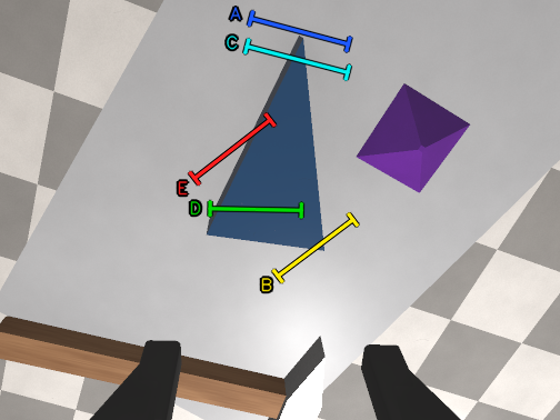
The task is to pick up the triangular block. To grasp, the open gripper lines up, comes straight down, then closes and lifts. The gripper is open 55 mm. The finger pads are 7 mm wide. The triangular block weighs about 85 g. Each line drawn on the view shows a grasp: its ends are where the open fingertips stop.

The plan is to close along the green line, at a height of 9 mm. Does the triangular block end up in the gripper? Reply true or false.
false
